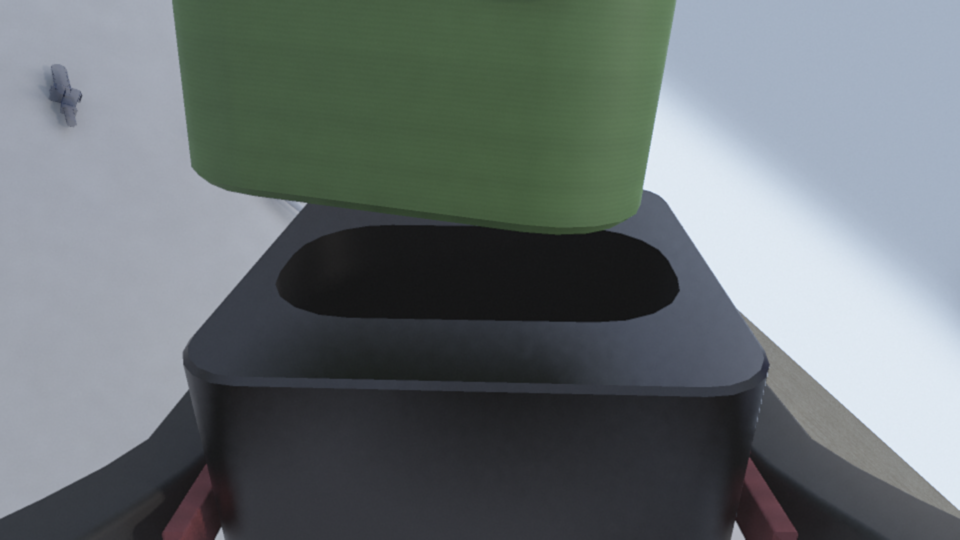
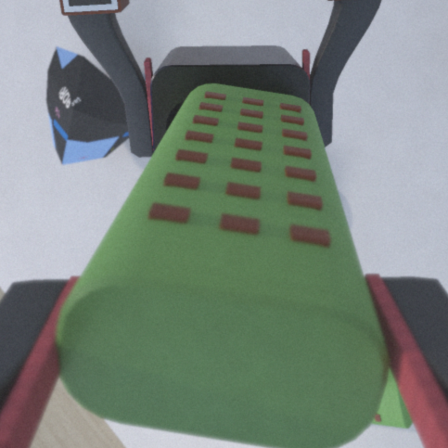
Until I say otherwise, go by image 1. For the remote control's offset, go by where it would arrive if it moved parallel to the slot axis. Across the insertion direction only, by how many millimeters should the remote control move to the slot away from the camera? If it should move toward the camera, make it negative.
+4.7 mm

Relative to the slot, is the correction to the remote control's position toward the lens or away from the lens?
Away from the lens

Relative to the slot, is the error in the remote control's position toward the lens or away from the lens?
Toward the lens

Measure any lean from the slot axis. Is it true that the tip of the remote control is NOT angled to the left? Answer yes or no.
no

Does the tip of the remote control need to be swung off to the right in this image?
Yes.

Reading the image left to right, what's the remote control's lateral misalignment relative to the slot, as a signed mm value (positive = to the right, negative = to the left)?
-5.0 mm
